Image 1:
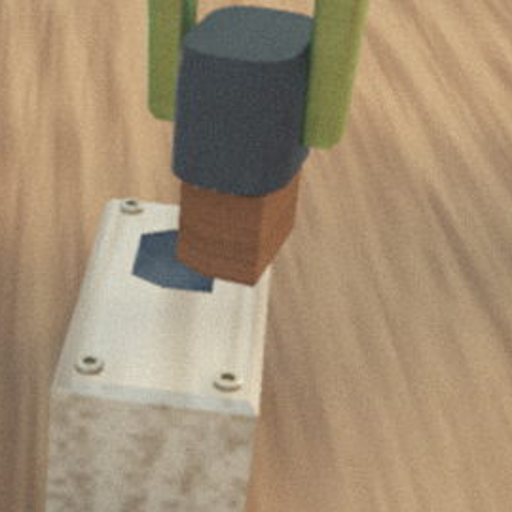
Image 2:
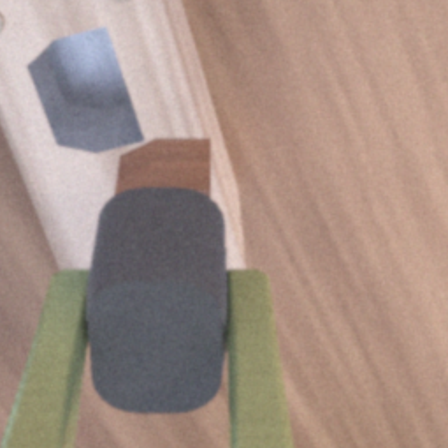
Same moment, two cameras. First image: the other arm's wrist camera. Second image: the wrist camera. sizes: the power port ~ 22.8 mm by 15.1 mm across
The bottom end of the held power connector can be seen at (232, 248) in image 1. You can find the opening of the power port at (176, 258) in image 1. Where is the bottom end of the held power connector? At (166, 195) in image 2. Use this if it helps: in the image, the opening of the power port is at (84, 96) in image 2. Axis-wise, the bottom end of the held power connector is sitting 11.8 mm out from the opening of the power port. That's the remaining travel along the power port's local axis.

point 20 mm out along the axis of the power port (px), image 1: (186, 158)
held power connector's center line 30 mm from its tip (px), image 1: (248, 79)
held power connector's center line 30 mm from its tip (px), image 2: (158, 313)
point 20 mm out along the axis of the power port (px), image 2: (74, 155)
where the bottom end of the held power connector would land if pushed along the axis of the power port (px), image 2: (166, 159)
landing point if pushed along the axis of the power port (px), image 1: (225, 308)
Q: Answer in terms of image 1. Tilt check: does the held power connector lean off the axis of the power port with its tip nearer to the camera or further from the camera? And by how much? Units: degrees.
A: 0 degrees
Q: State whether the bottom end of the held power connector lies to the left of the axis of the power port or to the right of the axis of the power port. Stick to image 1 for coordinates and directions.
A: right
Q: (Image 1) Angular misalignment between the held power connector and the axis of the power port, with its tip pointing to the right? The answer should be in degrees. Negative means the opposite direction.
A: 2
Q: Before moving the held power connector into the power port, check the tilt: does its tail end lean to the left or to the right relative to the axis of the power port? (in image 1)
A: left
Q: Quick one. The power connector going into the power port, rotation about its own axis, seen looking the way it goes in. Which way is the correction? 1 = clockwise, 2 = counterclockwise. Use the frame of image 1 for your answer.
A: 2
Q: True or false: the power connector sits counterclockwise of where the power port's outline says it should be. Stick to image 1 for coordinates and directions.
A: False.
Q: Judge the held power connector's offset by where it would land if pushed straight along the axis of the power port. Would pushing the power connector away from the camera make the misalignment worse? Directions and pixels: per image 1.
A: No
